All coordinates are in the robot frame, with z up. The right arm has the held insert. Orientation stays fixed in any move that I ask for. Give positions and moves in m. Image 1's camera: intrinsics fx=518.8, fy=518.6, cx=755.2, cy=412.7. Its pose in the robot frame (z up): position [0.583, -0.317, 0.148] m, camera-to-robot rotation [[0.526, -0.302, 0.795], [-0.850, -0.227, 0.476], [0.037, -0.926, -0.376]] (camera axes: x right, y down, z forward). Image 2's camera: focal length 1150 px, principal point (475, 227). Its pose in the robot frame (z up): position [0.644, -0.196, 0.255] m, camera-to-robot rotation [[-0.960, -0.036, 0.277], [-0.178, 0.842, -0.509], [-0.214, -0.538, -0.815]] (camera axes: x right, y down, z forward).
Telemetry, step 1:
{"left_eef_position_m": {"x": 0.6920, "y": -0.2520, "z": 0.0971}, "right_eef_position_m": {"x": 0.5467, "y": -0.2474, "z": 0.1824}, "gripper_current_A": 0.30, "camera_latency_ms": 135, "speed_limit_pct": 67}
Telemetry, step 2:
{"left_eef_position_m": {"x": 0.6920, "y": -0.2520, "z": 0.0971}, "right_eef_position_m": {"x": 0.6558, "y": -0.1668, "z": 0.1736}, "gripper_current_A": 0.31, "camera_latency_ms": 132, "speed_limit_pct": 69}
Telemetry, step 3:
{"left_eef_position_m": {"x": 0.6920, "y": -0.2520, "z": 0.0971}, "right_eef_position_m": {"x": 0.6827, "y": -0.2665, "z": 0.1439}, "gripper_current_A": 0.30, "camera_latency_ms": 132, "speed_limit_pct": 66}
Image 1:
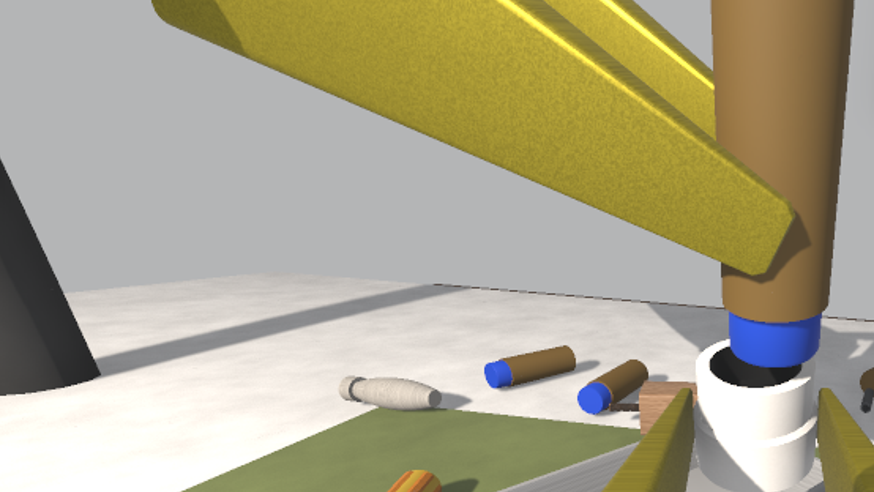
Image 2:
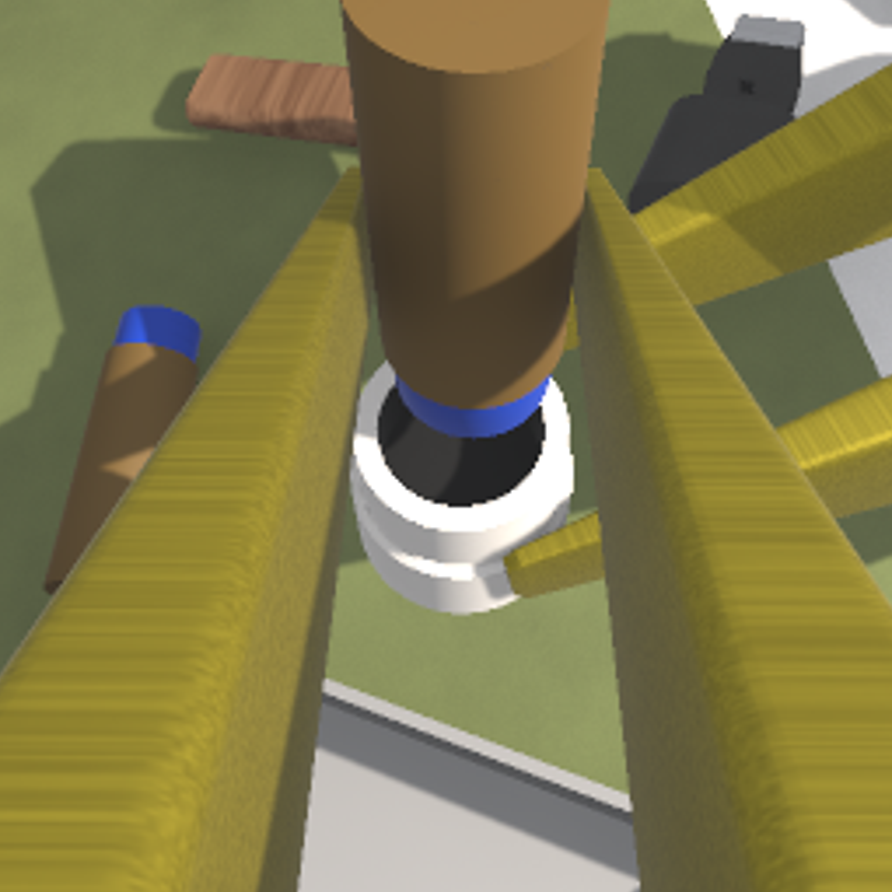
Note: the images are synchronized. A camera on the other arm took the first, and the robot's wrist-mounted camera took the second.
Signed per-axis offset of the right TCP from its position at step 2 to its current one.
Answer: {"x": 0.0269, "y": -0.0997, "z": -0.0297}
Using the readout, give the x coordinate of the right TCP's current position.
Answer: 0.6827
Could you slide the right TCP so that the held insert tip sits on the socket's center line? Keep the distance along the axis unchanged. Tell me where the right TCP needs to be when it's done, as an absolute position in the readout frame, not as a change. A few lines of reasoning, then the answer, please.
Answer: Now at {"x": 0.6827, "y": -0.2665, "z": 0.1439}
Move by {"x": 0.0005, "y": 0.0055, "z": 0.0006}
x: 0.6827 + 0.0005 = 0.6832
y: -0.2665 + 0.0055 = -0.2610
z: 0.1439 + 0.0006 = 0.1445
=> {"x": 0.6832, "y": -0.2610, "z": 0.1445}
